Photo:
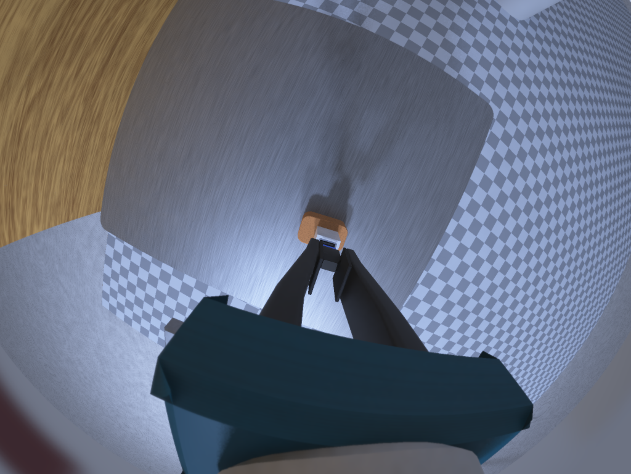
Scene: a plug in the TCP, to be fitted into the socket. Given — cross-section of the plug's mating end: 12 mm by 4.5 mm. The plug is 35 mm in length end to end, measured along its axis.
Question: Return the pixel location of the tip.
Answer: [327, 248]
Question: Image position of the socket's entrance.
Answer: [326, 244]
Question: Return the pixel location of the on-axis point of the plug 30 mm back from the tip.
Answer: [328, 262]
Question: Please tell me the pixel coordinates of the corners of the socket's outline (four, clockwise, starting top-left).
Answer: [320, 239], [335, 244], [333, 250], [318, 245]
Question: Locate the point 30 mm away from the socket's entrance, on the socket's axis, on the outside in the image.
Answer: [328, 258]
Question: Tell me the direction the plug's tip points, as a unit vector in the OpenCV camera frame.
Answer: [0.01, -0.29, 0.96]
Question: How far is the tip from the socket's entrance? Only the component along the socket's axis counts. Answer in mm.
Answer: Hard to tell from this far: roughly 0 to 19 mm. A closer look would help.
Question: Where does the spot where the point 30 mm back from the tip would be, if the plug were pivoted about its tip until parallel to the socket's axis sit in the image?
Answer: [328, 262]
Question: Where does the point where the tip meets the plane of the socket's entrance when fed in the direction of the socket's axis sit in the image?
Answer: [326, 245]
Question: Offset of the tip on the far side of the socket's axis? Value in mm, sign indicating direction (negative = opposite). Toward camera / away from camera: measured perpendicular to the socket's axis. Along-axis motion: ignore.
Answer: 0.2
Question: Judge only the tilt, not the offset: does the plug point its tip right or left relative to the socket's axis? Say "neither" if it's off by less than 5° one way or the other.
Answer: neither
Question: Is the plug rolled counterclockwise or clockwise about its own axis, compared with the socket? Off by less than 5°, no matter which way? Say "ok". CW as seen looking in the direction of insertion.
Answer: ok
